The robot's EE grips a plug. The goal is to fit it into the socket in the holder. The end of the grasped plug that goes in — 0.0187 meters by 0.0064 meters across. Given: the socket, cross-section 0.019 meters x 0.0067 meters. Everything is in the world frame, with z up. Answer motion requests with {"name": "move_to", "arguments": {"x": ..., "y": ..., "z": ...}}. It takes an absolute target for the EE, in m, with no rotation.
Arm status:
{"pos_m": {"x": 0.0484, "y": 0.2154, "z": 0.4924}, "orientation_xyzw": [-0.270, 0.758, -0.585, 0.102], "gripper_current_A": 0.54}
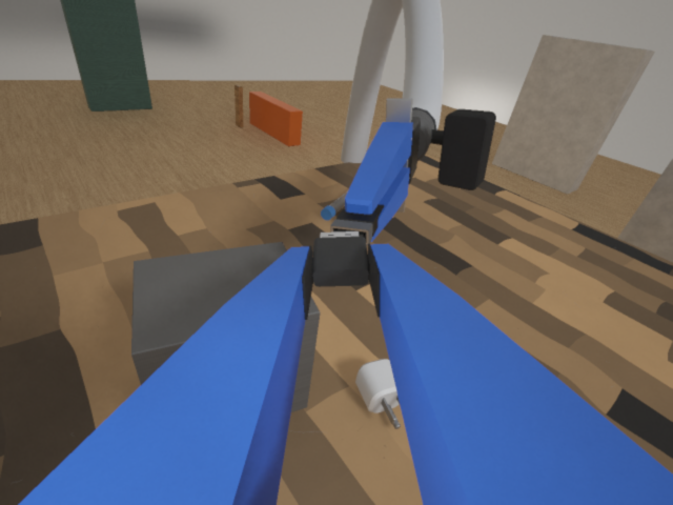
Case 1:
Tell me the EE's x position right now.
0.0484 m
